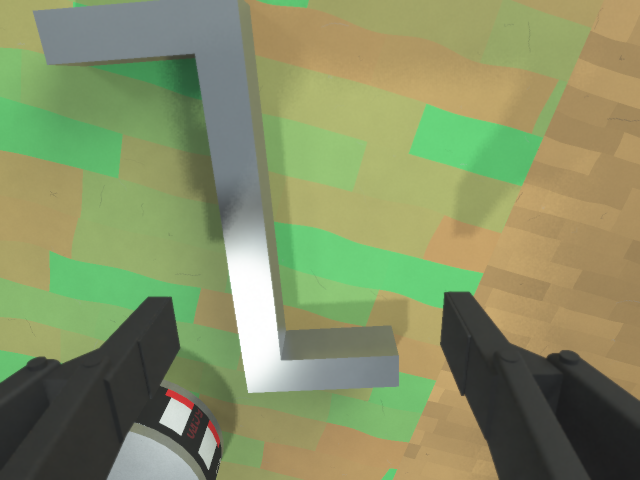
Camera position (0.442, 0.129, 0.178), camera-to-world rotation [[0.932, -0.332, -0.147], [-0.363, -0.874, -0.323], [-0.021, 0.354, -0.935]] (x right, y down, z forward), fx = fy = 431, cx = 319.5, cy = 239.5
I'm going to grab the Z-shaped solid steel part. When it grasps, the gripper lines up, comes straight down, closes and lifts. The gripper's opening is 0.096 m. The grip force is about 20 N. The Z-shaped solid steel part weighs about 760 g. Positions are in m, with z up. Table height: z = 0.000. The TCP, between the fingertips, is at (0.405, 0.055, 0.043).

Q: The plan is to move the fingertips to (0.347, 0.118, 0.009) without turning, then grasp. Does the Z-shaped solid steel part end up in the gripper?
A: No
